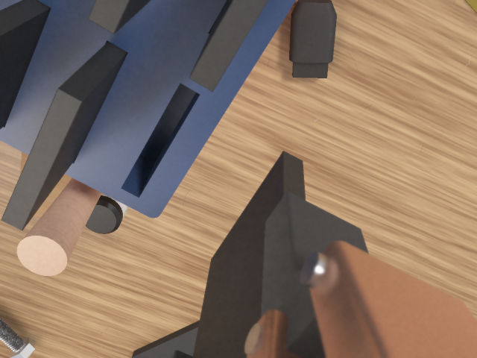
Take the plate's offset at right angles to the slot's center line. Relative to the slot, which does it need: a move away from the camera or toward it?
toward

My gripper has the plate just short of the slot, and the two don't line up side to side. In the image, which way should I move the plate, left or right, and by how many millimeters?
Left, 34 mm

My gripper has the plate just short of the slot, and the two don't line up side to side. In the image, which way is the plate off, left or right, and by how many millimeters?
Right, 34 mm

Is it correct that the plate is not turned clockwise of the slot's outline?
Yes

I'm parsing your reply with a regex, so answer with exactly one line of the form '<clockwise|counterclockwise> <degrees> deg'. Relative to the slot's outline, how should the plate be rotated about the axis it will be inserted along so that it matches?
clockwise 2.4 deg

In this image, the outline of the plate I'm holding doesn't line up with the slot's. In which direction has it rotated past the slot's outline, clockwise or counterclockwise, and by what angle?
Counterclockwise, 2.4°.
